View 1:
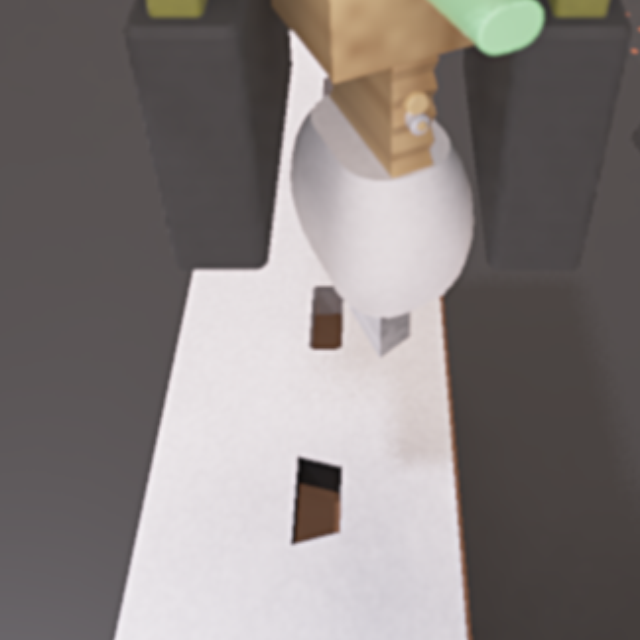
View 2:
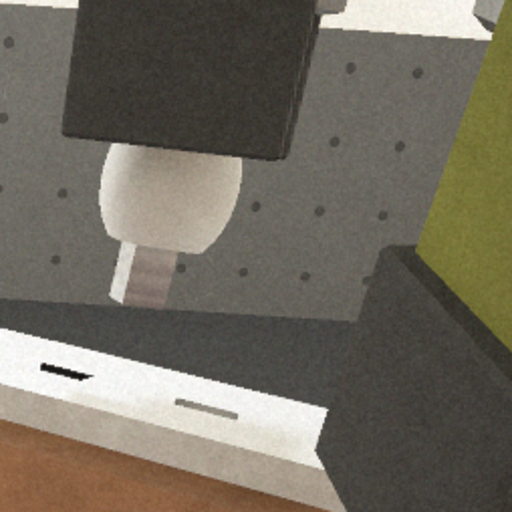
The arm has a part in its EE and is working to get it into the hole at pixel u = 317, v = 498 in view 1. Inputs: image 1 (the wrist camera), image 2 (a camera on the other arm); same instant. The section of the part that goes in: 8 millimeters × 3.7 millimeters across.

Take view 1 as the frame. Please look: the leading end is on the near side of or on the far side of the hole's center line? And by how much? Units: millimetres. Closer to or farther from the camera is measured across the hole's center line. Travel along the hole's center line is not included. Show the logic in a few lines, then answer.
View 1: leading end at [378, 323], hole at [317, 498]
View 2: leading end at [139, 303], hole at [64, 372]
Let g be the gap along the axis, d the offset away from view 1's camera, and s the offset to the right in view 1
s ≈ 6.5 mm
In view 1 it looks 14.9 mm out along the axis: 0.49 g + 0.87 d - 0.06 s = 14.9
In view 2 it looks 11.5 mm out along the axis: 0.96 g - 0.05 d - 0.27 s = 11.5
Solving: g = 14.3 mm, d = 9.5 mm
=> far side, 9.5 mm

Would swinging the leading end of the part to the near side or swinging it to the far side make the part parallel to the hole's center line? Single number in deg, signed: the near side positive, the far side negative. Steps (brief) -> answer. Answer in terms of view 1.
If it were straight, the part would be seen about 39° from end-on
It's seen about 40° from end-on
Its back end leans 40 - 39 = 1° to the far side, so its leading end points to the near side
=> -1

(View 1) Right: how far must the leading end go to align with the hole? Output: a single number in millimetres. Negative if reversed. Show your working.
Leading end at [378, 323], hole at [317, 498]
Gap along the axis ≈ 14.2 mm
Pushed straight in, it lands at [378, 409]
Its miss has a component of 63.2 px right
Scale that way ≈ 9.72 px/mm
Offset = 63.2 / 9.72 = 6.5 mm
=> -6.5

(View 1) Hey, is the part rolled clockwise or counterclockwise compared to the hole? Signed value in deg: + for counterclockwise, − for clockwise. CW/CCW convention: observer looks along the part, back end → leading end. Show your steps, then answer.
Across its leading end, its midline runs from [361, 330] to [395, 316]
Matched to the hole, that would run from [359, 323] to [397, 323]
So it's rolled about 26° counterclockwise
=> +26

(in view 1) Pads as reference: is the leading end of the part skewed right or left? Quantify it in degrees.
0 deg
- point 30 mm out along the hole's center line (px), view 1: [303, 294]
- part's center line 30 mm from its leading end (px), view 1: [378, 69]
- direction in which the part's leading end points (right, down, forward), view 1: [0.00, 0.81, 0.58]
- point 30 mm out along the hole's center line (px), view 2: [105, 174]
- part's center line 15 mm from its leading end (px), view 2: [166, 194]
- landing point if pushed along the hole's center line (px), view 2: [116, 397]
